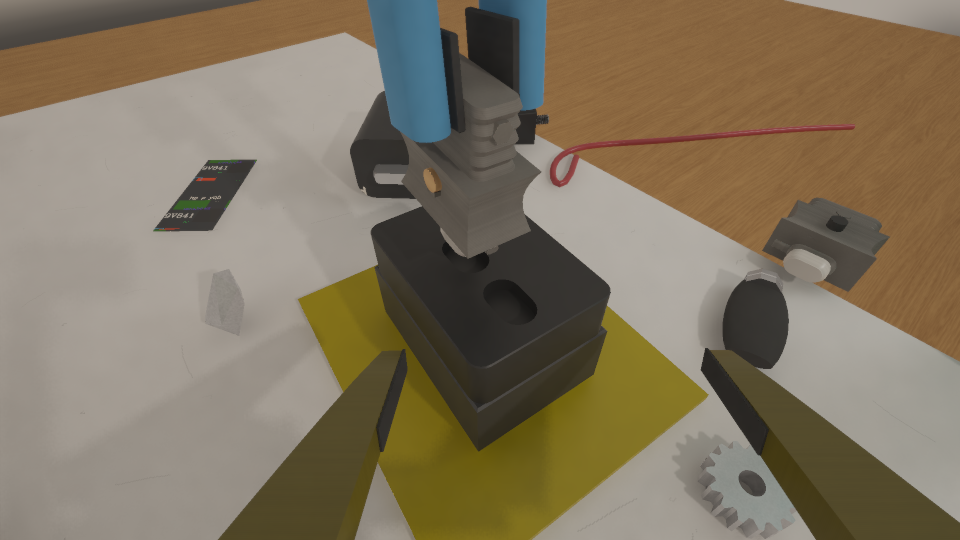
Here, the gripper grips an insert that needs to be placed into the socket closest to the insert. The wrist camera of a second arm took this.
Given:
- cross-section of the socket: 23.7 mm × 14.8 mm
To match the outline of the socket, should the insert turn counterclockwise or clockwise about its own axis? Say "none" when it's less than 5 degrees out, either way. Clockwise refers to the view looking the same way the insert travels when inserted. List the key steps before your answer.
Across its tip, its midline runs from (450, 245) to (473, 236)
Matched to the socket, that would run from (450, 245) to (473, 236)
So it's rolled about 0°
Final answer: none

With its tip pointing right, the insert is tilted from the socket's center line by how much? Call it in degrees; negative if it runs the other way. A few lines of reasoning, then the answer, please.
Tip at (461, 241)
50 mm back along its center line: (465, 126)
If it were straight, that would be at (455, 123)
The difference has a component of 9.4 px right
At about 3.17 px/mm, that's 9.4 / 3.17 = 3.0 mm
Its back end leans asin(3.0 / 50) = 3° that way, so its tip points left
Final answer: -3

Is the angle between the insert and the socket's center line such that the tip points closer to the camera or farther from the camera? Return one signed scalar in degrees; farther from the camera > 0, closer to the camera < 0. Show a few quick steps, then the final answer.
If it were straight, the insert would be seen about 48° from end-on
It's seen about 46° from end-on
Its back end leans 48 - 46 = 2° closer to the camera, so its tip points farther from the camera
Final answer: 2

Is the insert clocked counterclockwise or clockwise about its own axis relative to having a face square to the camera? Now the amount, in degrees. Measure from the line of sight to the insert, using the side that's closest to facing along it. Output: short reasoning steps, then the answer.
Across its tip, its midline runs from (450, 245) to (473, 236)
Square to the camera, that would run from (448, 240) to (475, 241)
So it's rolled about 33° counterclockwise
Final answer: 33 degrees counterclockwise

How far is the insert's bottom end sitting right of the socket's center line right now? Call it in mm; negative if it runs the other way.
-1.1

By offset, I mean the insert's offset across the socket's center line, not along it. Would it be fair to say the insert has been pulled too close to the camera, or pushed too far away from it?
pulled

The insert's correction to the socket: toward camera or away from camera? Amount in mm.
Away from camera, 1.8 mm.
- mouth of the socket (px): (465, 253)
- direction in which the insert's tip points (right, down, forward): [-0.05, 0.68, 0.73]
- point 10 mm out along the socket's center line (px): (464, 235)

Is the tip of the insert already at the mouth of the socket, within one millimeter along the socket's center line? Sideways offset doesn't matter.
no
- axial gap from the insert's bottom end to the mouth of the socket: 8.8 mm
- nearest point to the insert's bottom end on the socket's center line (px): (464, 237)
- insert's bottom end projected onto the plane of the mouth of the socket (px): (462, 257)
